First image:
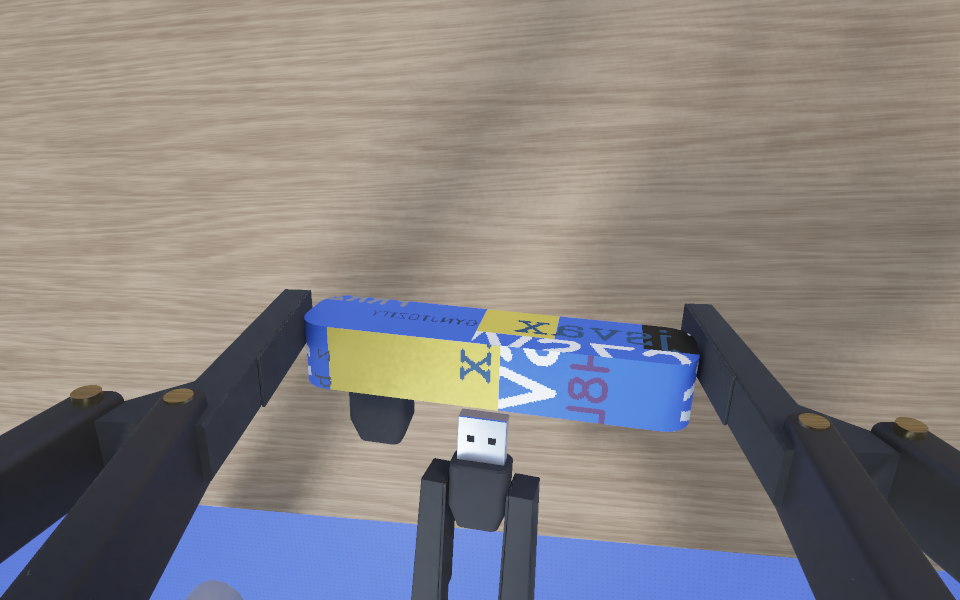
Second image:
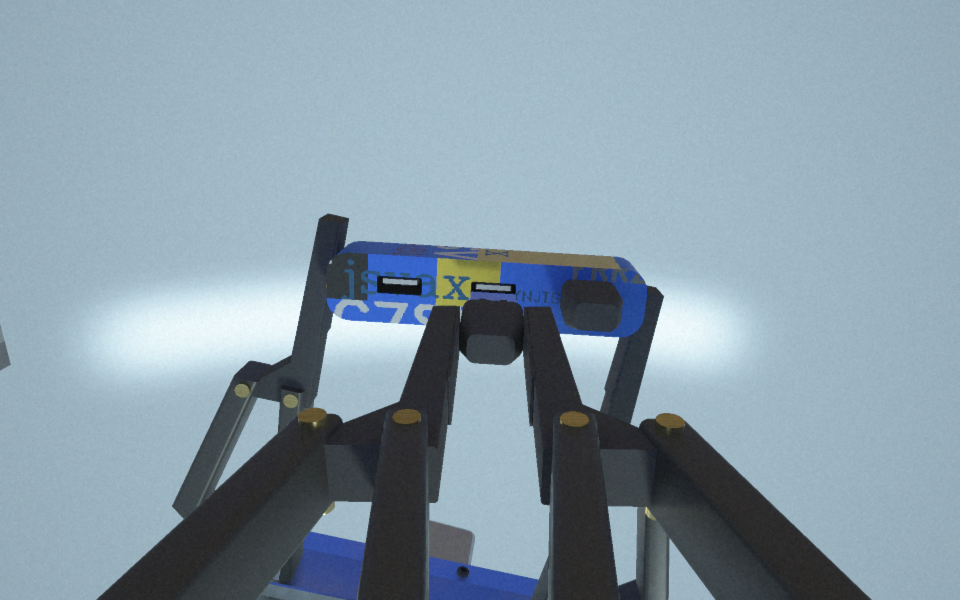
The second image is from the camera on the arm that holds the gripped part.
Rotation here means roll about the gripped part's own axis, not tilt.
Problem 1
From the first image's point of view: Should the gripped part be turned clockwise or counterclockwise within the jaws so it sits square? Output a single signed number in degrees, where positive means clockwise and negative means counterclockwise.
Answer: +2.7
